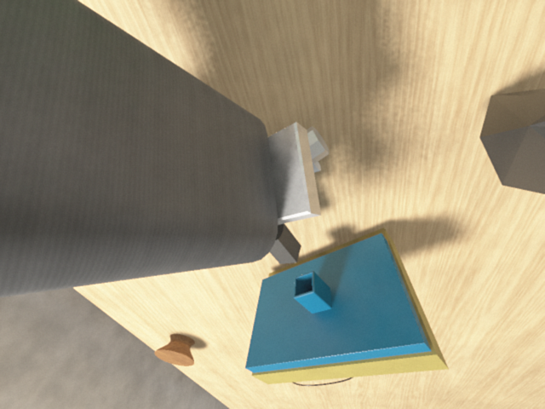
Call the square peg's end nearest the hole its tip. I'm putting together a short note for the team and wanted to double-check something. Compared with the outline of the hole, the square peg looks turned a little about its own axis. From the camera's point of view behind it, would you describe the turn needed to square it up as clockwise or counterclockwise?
Counterclockwise
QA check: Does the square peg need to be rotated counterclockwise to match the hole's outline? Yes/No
Yes
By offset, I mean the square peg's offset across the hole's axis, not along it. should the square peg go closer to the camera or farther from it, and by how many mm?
closer to the camera, 3.6 mm
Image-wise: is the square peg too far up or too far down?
Too far up
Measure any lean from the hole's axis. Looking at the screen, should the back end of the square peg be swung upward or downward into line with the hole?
downward
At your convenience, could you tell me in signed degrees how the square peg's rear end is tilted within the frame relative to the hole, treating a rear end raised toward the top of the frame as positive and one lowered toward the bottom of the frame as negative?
+5°
